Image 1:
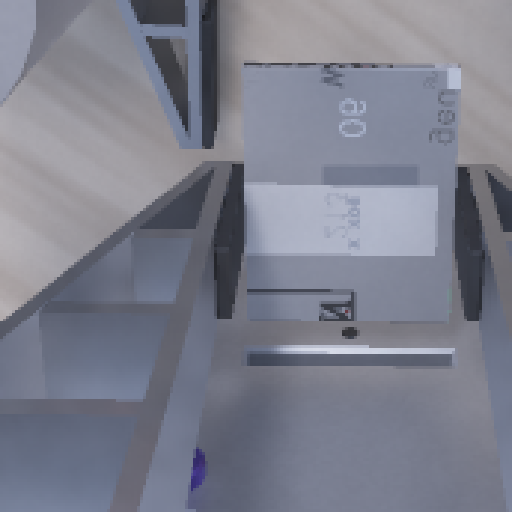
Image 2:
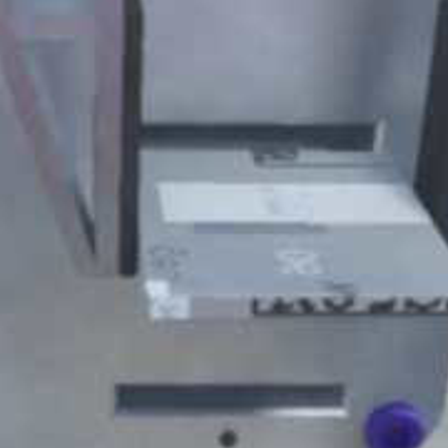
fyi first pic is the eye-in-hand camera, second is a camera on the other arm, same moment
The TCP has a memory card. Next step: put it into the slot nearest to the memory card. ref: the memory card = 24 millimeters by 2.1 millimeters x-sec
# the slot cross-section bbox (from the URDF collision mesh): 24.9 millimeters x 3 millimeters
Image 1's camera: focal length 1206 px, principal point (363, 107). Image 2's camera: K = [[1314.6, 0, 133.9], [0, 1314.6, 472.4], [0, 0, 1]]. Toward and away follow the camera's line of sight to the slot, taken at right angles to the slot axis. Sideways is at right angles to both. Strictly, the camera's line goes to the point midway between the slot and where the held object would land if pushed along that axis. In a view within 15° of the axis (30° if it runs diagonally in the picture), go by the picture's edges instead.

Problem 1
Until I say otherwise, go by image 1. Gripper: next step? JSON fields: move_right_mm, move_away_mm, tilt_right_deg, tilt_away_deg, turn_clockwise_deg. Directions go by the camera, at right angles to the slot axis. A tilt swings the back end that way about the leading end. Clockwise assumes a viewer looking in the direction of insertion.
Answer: {"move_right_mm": 0.2, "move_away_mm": -0.2, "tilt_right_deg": 0, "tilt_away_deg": 0, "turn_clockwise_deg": 0}
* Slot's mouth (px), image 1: (350, 356)
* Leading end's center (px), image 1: (348, 318)
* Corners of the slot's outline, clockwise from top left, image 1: (248, 348), (452, 350), (454, 364), (246, 362)
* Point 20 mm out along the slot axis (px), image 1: (352, 208)
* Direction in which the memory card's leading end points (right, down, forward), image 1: [-0.02, 0.93, 0.37]
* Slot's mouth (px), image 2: (248, 140)
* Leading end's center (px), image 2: (257, 161)
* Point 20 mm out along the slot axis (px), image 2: (277, 216)
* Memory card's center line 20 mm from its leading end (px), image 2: (288, 243)
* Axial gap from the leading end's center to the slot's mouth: 5 mm
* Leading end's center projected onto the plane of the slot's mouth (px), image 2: (251, 143)
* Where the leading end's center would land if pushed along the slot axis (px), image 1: (348, 355)
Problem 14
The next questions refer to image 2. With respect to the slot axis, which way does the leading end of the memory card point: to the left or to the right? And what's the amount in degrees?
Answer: 0°
